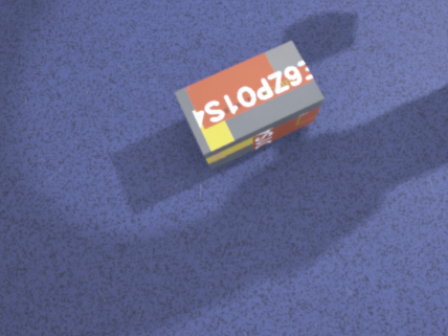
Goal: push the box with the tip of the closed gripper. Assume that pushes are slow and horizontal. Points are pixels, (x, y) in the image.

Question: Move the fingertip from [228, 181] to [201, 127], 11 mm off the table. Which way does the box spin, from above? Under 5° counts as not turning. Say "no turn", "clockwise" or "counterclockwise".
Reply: clockwise
